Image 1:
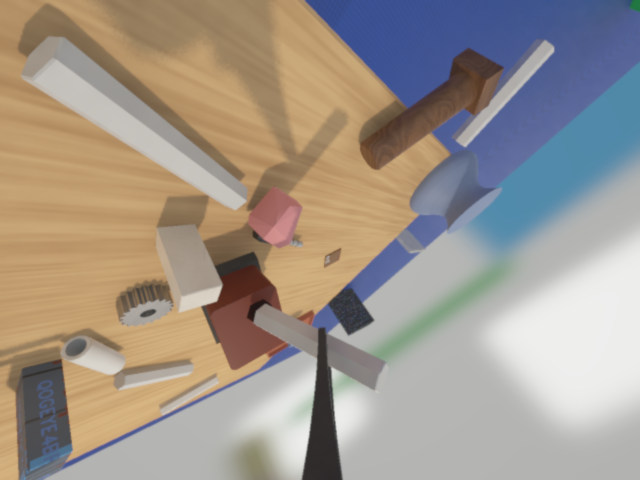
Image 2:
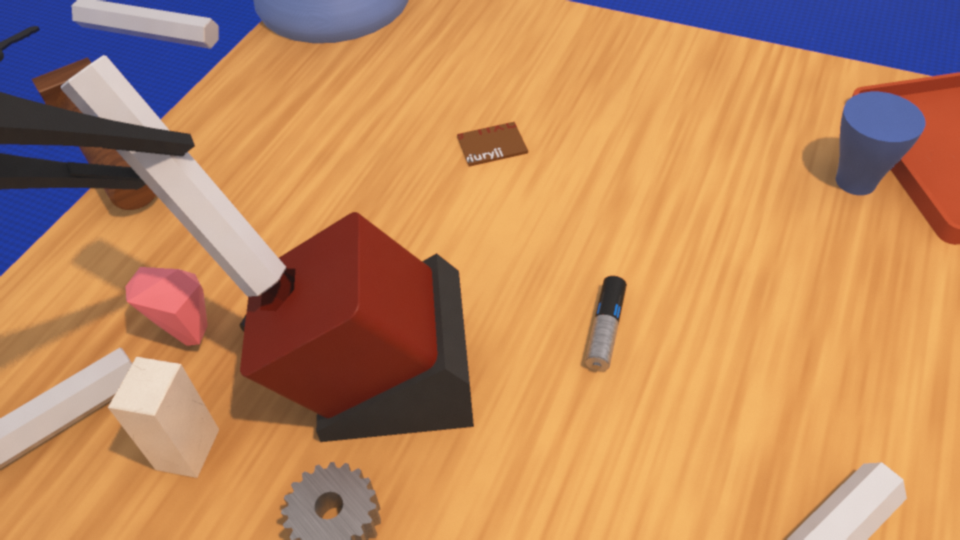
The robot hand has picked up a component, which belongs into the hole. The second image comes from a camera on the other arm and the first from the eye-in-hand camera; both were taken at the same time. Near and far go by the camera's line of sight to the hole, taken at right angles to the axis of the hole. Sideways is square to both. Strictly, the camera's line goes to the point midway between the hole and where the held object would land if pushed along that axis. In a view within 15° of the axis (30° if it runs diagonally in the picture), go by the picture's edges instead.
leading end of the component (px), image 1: (262, 315)
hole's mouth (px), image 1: (259, 311)
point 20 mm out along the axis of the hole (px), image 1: (270, 326)
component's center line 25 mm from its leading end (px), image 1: (287, 328)
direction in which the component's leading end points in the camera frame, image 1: [-0.81, -0.20, 0.55]
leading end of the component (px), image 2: (267, 282)
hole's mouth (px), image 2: (277, 289)
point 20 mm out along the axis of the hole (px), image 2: (235, 263)
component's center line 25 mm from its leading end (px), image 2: (222, 230)
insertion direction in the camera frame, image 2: [0.59, 0.48, 0.66]
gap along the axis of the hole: 5 mm
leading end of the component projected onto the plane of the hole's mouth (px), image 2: (278, 289)
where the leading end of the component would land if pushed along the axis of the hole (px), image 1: (259, 311)
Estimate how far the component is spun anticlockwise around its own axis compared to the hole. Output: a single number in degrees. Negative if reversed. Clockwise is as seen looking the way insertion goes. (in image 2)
-1
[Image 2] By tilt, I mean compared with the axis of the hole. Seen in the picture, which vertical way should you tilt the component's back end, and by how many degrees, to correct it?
Down, 17°
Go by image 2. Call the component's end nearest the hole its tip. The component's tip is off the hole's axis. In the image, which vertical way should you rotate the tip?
Up
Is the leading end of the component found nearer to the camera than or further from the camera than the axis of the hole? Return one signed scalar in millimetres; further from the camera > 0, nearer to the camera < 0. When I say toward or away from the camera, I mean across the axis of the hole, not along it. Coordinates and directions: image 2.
0
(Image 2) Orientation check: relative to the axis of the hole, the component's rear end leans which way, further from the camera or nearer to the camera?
further
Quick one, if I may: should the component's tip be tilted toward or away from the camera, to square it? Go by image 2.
Away
